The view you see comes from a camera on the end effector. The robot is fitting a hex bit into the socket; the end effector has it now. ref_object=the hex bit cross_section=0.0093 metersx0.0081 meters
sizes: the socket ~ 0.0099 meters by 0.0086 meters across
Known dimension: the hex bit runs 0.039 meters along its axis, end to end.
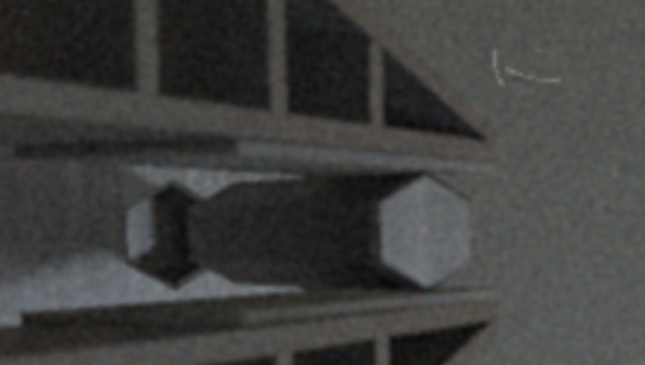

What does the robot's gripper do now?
It's lined up and straight, so push it straight in.
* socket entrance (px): (174, 235)
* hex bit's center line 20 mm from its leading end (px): (320, 232)
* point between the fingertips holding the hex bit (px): (410, 231)
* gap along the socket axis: 15.6 mm
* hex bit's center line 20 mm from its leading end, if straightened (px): (320, 231)
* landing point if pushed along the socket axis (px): (174, 235)
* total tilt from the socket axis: 0°
